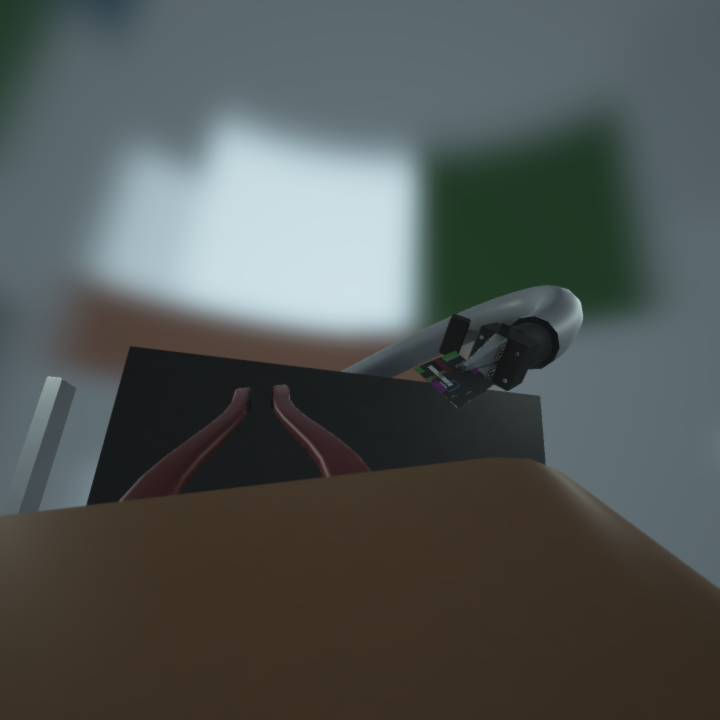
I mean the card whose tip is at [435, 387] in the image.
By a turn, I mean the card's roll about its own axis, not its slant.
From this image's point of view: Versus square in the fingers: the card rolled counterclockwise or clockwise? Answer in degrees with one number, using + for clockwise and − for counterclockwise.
15
